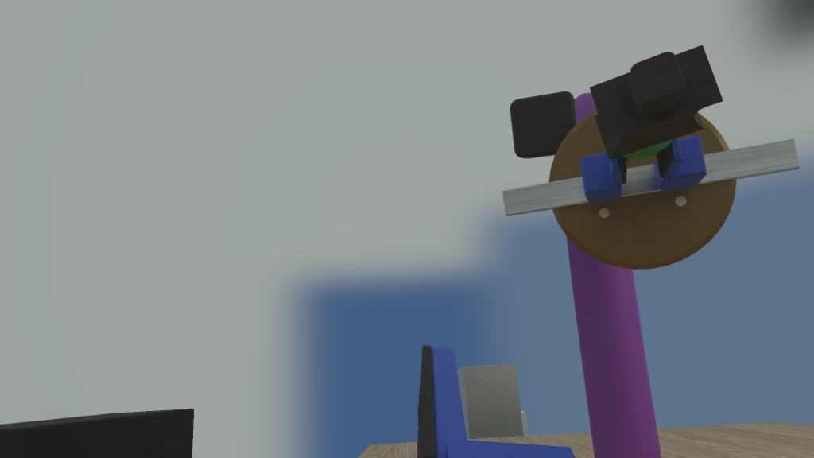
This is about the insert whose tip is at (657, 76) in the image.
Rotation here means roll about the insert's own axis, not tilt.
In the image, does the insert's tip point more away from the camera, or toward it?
Toward
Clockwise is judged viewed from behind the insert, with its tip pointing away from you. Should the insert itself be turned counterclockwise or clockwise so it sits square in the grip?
Counterclockwise
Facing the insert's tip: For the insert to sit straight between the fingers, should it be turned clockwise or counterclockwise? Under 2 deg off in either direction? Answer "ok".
Clockwise
